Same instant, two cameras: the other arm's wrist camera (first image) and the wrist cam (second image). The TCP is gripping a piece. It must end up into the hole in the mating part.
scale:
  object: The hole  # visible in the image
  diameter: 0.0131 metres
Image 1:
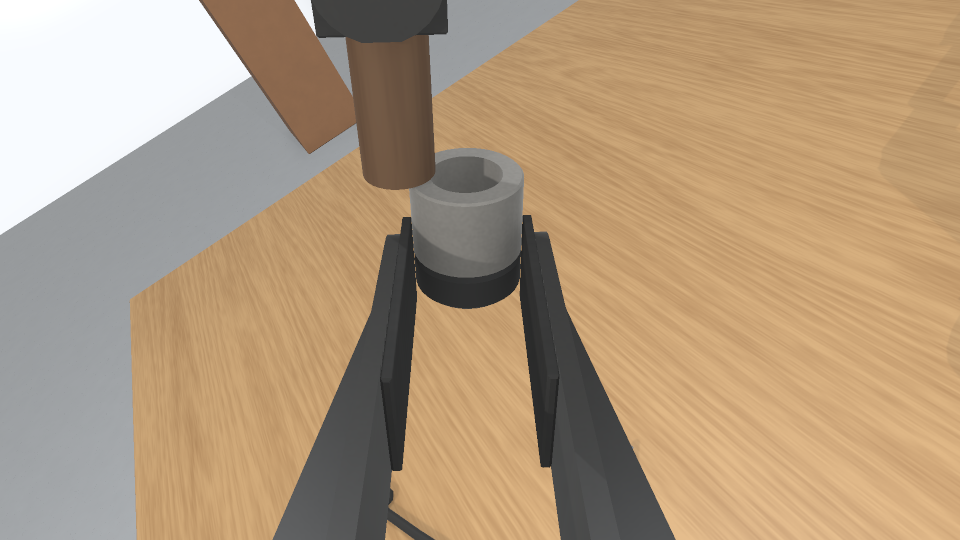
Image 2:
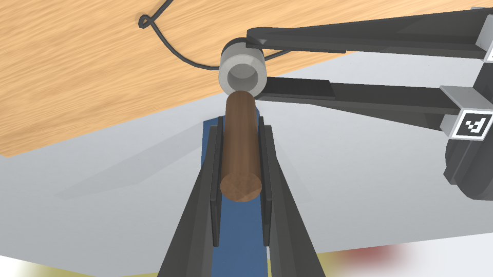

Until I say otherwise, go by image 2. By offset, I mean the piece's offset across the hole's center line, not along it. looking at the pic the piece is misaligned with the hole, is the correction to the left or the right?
to the right
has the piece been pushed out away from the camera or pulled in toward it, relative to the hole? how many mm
pushed out away from the camera, 11.8 mm
